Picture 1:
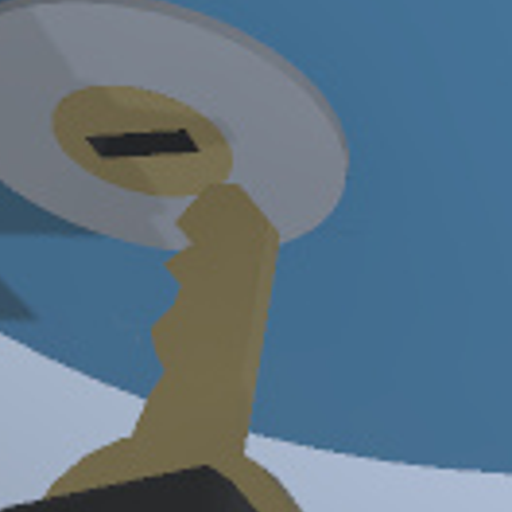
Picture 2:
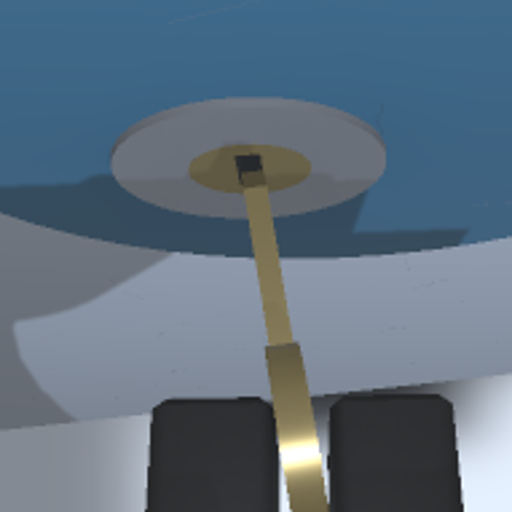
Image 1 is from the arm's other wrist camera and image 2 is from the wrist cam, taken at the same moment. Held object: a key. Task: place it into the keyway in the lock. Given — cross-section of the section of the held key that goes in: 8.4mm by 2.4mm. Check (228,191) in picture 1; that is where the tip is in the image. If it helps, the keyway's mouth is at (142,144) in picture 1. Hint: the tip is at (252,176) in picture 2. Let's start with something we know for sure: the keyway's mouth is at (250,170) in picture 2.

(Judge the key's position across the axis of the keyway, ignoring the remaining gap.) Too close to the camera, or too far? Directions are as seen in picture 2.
Too close.

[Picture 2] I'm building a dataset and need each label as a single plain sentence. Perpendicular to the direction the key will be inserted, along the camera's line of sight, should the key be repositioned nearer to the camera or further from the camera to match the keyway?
It should be repositioned further from the camera.

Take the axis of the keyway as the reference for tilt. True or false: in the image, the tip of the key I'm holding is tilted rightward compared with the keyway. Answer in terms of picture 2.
False

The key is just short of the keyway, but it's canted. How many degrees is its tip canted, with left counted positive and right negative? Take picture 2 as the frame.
+7°

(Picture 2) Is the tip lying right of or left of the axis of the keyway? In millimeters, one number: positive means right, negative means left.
0

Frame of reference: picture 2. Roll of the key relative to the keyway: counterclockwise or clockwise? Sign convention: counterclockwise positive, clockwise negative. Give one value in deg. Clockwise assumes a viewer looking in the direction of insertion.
-1

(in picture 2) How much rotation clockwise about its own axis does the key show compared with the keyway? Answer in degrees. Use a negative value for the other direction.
1
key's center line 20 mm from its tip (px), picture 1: (182,451)
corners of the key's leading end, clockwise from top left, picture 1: (206,184), (238,182), (250,198), (219,199)
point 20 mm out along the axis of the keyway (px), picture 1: (77,377)
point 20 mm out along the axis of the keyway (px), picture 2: (255,337)
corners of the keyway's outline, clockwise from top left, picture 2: (234,155), (260,153), (264,184), (240,185)
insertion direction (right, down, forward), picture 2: [-0.04, -0.98, 0.21]
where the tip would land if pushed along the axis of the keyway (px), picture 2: (251,140)
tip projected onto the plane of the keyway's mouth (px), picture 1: (240,143)
